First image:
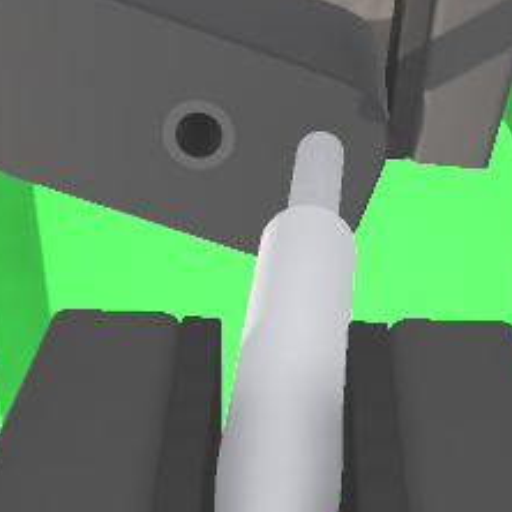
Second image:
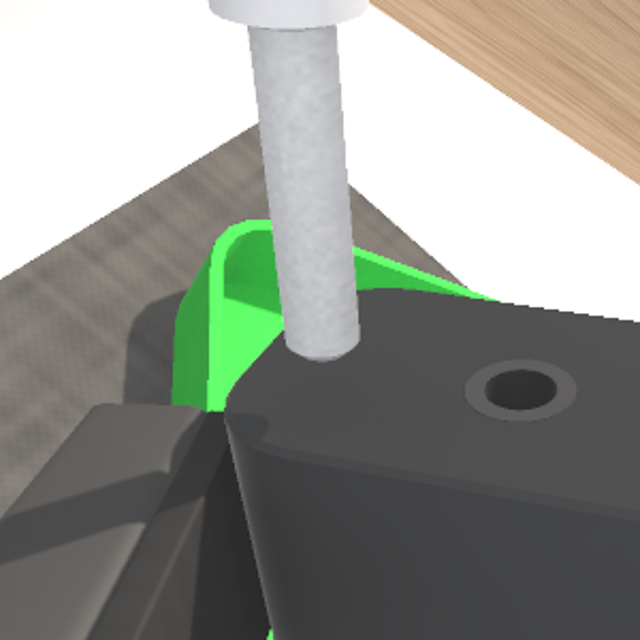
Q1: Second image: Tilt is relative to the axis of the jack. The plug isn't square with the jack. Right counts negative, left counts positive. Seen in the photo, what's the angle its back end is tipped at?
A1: -2.5°
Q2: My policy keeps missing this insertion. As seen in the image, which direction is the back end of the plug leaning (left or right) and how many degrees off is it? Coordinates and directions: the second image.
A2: Right, 2.5 degrees
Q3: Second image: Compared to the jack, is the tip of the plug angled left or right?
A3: Left.
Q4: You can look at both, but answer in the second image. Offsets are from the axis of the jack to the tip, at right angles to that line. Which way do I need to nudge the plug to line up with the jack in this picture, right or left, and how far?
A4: Right, 10.7 mm
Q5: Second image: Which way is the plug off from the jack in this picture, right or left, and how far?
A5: Left, 10.7 mm
